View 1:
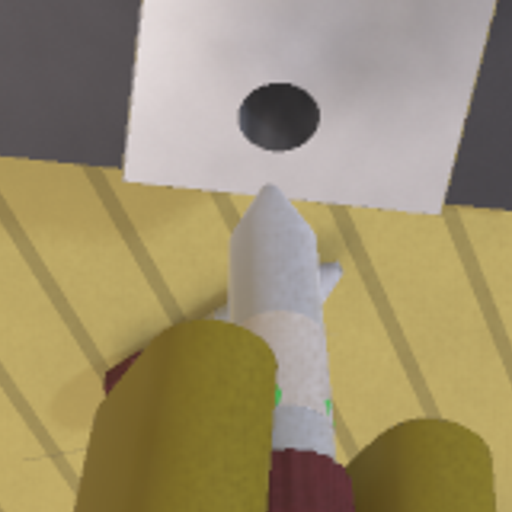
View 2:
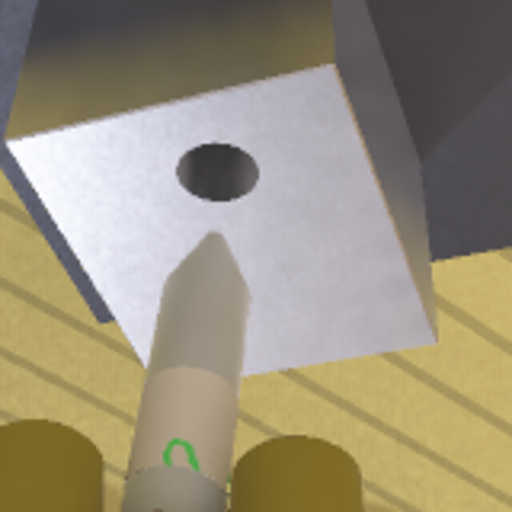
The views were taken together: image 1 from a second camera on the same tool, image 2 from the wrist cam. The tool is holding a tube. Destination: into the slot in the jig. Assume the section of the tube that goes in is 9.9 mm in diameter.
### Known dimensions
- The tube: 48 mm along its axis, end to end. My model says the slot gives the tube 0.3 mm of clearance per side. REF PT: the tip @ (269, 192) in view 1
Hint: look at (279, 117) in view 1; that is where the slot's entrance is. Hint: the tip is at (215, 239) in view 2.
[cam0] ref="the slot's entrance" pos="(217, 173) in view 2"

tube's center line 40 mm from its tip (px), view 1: (284, 481)
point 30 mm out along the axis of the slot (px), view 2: (205, 369)
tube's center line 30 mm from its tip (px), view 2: (182, 452)
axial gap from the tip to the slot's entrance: 13 mm
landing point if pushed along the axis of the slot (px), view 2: (219, 160)
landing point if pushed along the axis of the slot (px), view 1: (268, 129)
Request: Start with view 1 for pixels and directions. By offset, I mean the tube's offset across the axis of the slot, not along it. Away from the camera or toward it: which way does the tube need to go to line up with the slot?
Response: toward
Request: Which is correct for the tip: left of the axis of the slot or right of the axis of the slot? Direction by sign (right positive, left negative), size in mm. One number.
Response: -1
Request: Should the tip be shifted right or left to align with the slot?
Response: right
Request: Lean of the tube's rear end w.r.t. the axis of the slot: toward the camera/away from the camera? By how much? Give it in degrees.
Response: away, 5 deg
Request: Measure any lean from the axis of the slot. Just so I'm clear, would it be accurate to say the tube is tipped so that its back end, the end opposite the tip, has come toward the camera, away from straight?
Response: No
